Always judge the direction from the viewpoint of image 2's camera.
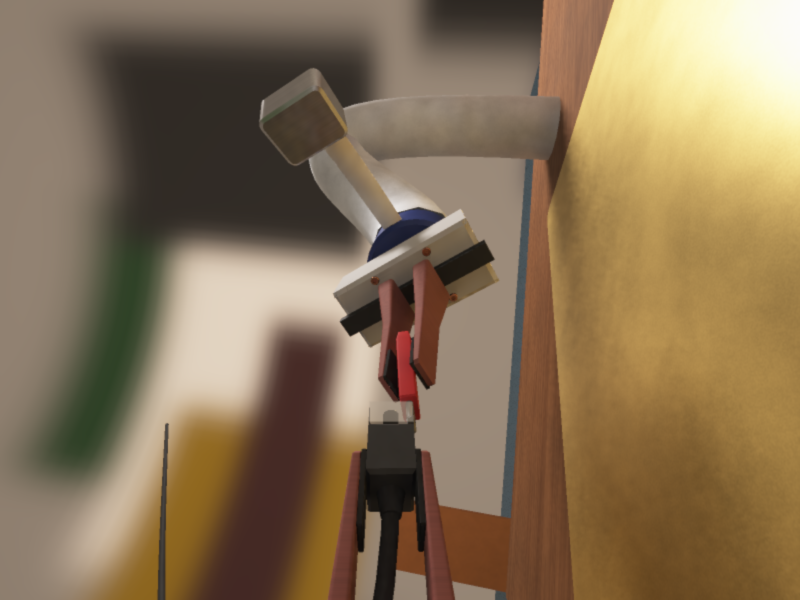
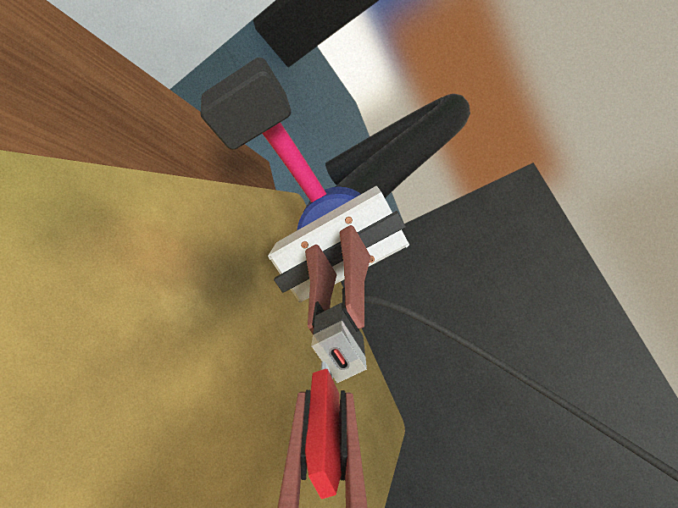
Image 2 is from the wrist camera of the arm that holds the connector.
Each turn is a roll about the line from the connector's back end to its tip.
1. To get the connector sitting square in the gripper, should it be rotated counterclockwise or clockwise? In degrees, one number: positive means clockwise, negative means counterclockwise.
+23
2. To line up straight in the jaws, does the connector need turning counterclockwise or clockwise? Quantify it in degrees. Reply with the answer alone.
clockwise, 23°
